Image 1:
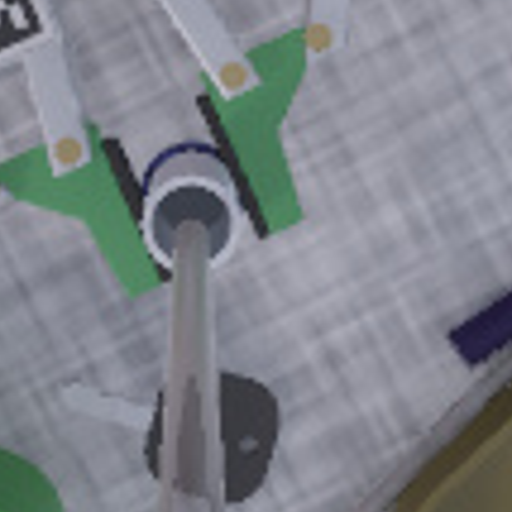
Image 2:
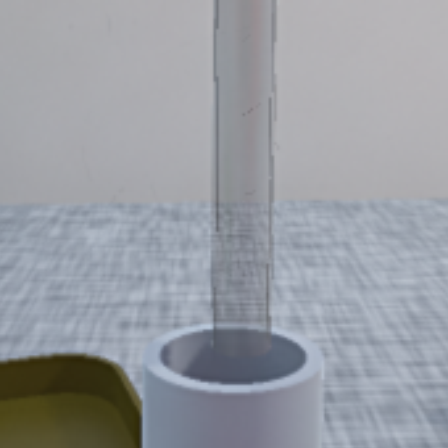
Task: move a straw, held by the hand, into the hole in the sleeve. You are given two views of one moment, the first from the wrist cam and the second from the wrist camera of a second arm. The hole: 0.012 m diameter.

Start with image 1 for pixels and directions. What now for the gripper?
It's lined up and straight, so slide it straight in.
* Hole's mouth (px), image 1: (191,225)
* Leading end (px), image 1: (191,235)
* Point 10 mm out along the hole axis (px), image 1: (191,236)
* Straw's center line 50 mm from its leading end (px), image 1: (191,308)
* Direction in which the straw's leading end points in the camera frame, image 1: [0.01, -0.02, 1.00]
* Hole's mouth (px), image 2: (233,354)
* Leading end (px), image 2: (241,345)
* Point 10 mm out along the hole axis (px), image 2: (234,234)
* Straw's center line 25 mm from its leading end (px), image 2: (244,41)
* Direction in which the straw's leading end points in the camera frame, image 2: [-0.01, 0.99, 0.15]
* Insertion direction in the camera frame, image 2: [-0.01, 0.99, 0.16]
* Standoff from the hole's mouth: 0.000 m
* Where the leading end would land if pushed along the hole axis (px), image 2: (241,347)
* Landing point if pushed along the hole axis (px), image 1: (191,235)
